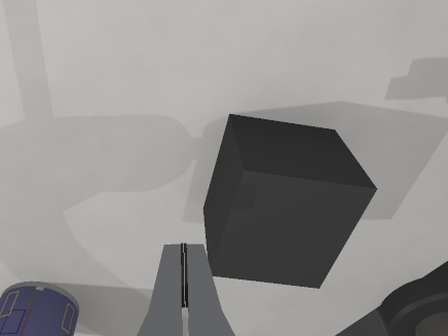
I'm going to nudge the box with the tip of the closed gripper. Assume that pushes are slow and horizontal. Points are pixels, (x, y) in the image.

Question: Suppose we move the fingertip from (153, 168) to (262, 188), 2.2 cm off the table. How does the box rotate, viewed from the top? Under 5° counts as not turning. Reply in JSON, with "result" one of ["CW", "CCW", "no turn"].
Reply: {"result": "no turn"}
